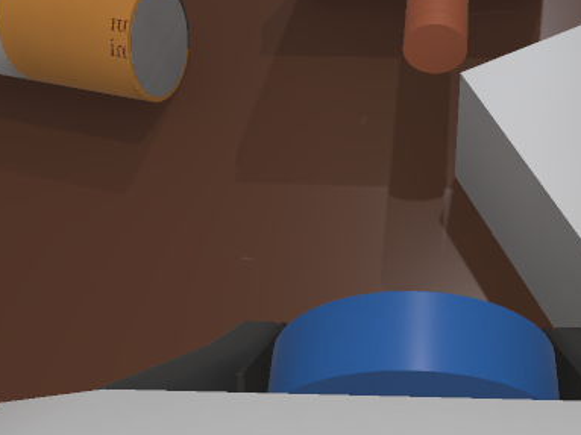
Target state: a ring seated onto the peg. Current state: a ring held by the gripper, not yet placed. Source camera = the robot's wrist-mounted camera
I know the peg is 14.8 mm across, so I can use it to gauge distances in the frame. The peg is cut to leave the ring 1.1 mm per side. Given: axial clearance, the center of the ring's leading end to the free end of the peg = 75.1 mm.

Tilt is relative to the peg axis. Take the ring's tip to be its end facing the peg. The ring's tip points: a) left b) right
a

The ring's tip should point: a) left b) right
b

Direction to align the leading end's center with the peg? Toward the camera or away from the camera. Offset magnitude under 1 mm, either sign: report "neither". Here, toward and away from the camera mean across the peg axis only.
Toward

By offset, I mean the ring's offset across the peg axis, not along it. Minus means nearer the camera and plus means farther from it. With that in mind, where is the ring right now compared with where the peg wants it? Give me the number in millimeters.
+5.7 mm

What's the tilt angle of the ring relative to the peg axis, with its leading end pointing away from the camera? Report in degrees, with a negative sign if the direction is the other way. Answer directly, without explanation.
5

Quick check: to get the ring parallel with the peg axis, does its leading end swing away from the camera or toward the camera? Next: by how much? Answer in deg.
5° toward
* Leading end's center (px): (412, 363)
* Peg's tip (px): (434, 49)
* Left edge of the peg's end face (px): (402, 48)
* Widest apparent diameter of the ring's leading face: 280 px
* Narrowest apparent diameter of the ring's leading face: 126 px
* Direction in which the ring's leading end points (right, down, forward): [0.04, -0.84, 0.55]
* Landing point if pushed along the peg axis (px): (429, 67)
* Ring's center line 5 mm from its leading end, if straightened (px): (411, 389)
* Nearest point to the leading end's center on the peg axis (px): (419, 352)
